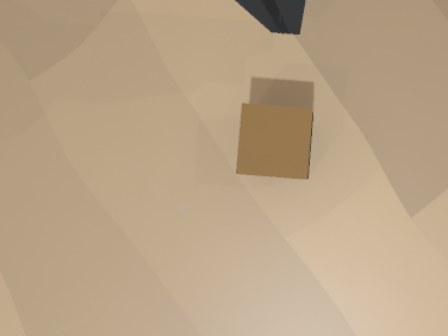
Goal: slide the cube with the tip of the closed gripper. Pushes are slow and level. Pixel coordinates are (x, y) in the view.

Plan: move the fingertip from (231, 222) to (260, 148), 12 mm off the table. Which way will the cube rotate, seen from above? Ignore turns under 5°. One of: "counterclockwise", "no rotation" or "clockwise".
clockwise
